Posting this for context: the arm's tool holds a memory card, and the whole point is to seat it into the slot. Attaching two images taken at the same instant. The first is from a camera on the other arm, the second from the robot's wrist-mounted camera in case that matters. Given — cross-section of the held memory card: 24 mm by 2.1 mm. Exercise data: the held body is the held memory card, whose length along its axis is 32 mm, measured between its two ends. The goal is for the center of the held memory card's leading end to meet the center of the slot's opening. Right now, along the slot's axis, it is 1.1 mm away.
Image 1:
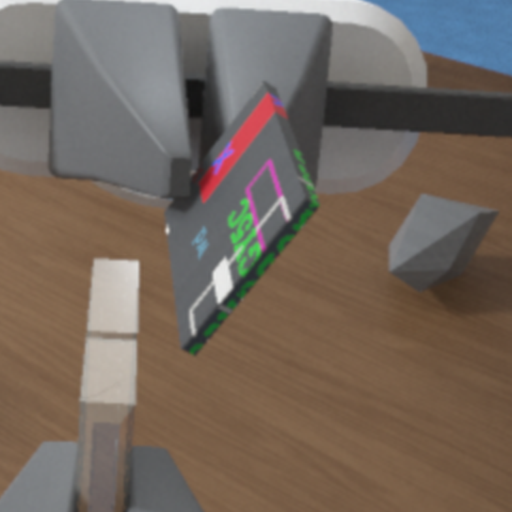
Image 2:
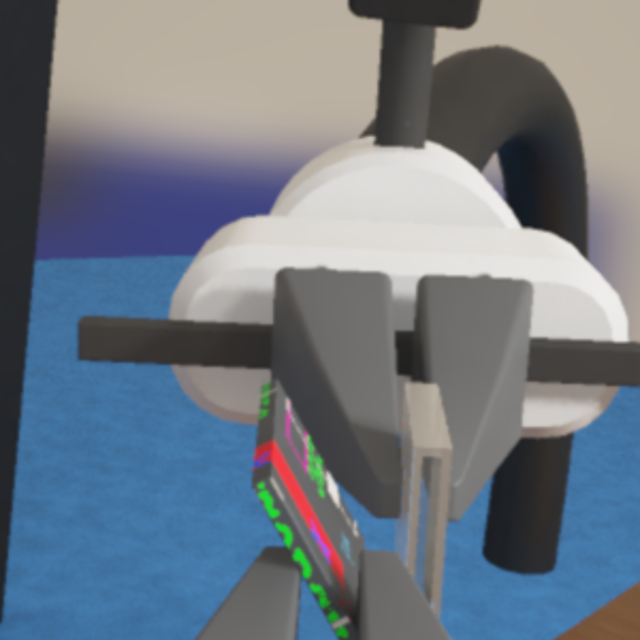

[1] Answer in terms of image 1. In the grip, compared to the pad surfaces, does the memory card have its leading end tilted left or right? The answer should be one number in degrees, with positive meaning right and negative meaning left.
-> +3

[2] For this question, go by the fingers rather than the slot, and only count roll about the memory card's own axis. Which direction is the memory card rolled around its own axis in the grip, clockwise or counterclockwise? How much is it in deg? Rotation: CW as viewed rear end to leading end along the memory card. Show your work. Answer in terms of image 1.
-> Across its leading end, its midline runs from [188, 353] to [313, 202]
Square in the fingers, that would run from [237, 365] to [260, 187]
So it's rolled about 30° counterclockwise
=> 30° counterclockwise

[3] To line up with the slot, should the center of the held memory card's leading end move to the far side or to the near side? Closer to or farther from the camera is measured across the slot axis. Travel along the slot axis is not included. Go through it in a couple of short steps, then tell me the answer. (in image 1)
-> Image 1: leading end at [248, 280], slot at [110, 359]
Image 2: leading end at [313, 462], slot at [425, 545]
Let g be the gap along the axis, d the offset away from image 1's camera, and s the offset to the right in image 1
s ≈ 16.1 mm
In image 1 it looks 9.6 mm out along the axis: 0.59 g - 0.8 d + 0.09 s = 9.6
In image 2 it looks -11.6 mm out along the axis: 0.46 g + 0.85 d - 0.26 s = -11.6
Solving: g = 1.1 mm, d = -9.3 mm
=> Far side

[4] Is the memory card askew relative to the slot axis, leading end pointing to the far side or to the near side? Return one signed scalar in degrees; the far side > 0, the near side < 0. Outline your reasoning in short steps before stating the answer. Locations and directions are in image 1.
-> Leading end at [248, 280]
30 mm back along its center line: [220, 157]
If it were straight, that would be at [231, 165]
The difference has a component of 8.2 px to the near side
At about 6.56 px/mm, that's 8.2 / 6.56 = 1.2 mm
Its rear end leans asin(1.2 / 30) = 2° that way, so its leading end points to the far side
=> +2

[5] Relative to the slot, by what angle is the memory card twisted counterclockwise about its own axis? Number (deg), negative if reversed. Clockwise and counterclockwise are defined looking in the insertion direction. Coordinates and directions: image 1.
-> +30

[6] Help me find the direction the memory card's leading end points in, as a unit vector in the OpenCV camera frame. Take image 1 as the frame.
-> [0.05, 0.47, -0.88]

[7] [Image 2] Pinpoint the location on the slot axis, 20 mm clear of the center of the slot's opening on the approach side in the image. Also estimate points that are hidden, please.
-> [437, 630]

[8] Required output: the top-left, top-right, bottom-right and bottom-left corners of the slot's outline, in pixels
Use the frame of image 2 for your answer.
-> [422, 456], [441, 457], [429, 630], [410, 629]

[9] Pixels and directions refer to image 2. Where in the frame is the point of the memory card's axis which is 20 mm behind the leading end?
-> [316, 531]

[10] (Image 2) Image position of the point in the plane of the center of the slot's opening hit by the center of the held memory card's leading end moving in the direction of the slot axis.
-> [314, 459]

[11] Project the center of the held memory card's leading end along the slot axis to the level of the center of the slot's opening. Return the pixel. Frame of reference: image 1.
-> [249, 285]
